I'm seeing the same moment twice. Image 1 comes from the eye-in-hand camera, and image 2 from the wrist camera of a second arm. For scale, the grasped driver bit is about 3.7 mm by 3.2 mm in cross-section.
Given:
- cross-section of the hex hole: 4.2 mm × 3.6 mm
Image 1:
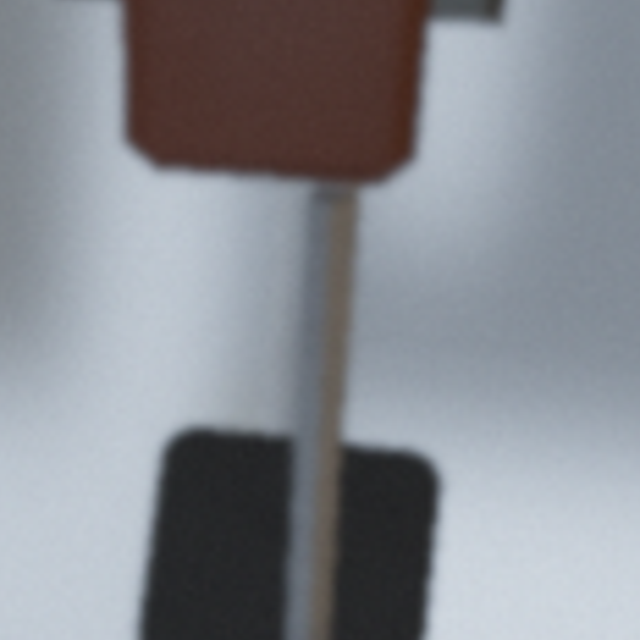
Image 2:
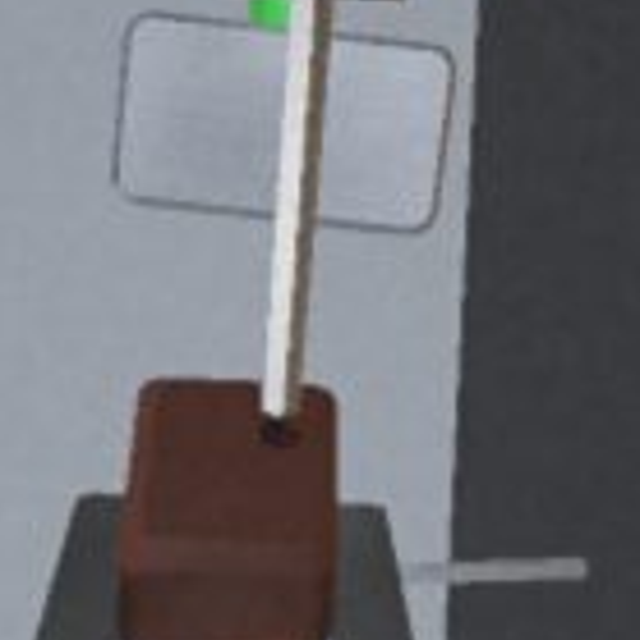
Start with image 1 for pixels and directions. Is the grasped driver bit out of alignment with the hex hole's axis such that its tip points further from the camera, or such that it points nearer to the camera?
further

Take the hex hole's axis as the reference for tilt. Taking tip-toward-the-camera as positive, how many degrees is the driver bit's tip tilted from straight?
-13 degrees

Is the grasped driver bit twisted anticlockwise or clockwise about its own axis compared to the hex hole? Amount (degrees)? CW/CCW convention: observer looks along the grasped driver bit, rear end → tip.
Unclear from this view: probably between 18° clockwise and 21° anticlockwise. I'd look again from closer, or from another side.

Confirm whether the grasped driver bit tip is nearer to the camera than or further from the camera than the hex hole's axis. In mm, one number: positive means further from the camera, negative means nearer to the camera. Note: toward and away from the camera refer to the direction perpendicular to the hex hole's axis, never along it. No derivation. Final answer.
0.0
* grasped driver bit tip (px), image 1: [330, 194]
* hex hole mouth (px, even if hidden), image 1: [333, 145]
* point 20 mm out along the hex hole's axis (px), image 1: [317, 403]
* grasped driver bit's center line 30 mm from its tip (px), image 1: [310, 590]
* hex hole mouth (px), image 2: [279, 434]
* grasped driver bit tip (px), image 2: [281, 407]
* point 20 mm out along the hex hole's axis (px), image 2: [291, 264]
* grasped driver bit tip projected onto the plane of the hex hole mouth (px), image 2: [279, 434]
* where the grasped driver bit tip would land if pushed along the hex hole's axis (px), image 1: [333, 145]
